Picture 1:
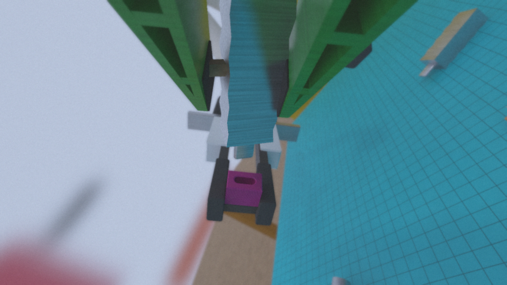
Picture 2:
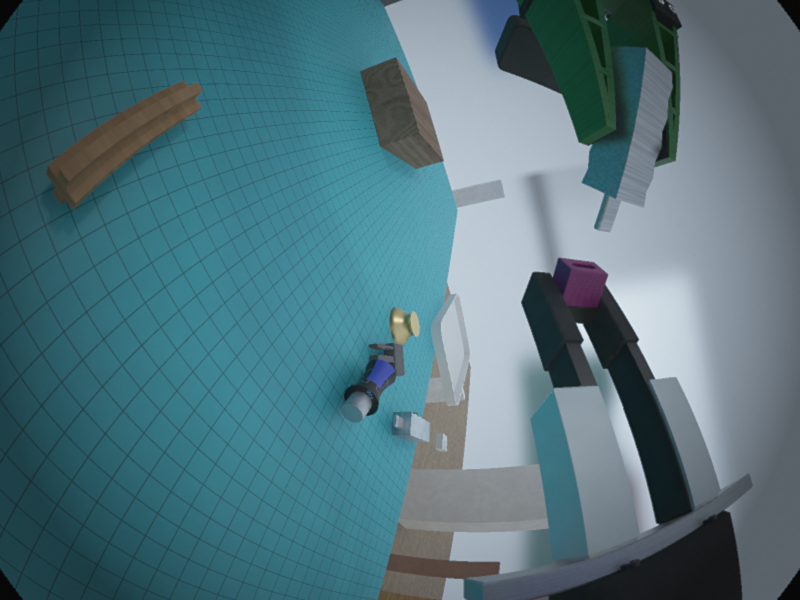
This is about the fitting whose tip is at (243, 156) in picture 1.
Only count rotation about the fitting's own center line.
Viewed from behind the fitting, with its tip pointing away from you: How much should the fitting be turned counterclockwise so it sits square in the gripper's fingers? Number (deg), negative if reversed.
-17
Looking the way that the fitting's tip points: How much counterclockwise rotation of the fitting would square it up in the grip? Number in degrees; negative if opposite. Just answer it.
-17
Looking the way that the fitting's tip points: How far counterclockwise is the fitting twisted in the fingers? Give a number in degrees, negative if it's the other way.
+17
